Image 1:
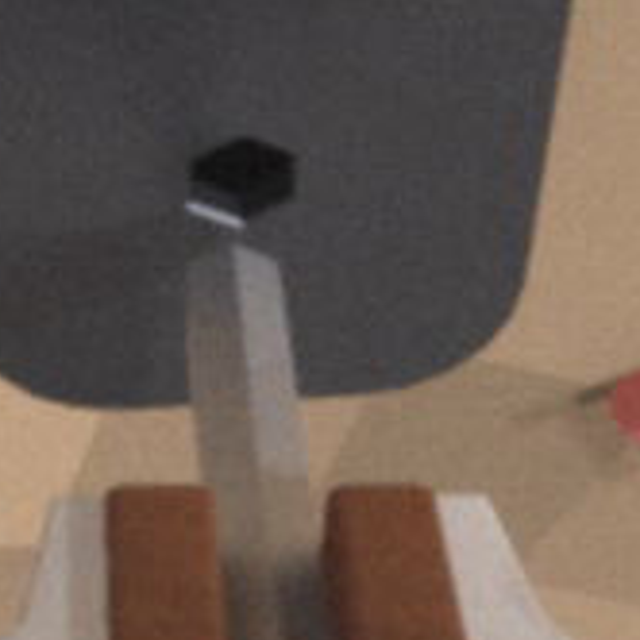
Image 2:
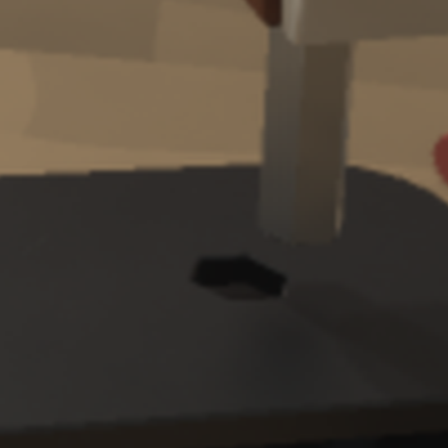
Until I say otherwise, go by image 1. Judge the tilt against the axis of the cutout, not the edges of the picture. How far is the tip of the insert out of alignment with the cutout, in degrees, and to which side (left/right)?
3 degrees, right
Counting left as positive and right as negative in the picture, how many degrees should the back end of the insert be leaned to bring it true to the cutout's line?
-3°
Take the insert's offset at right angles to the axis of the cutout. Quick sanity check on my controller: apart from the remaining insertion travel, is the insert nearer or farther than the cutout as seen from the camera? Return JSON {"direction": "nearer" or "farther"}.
{"direction": "farther"}
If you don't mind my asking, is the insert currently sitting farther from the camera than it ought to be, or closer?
farther
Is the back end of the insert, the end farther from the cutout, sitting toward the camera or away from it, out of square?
Toward the camera
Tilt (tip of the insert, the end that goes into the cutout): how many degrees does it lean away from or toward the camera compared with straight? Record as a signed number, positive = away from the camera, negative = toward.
3°
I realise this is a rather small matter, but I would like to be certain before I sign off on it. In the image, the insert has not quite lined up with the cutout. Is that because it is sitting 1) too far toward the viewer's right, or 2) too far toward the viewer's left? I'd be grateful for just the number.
2
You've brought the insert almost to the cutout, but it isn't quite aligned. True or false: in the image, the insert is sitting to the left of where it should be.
True
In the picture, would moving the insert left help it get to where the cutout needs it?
No
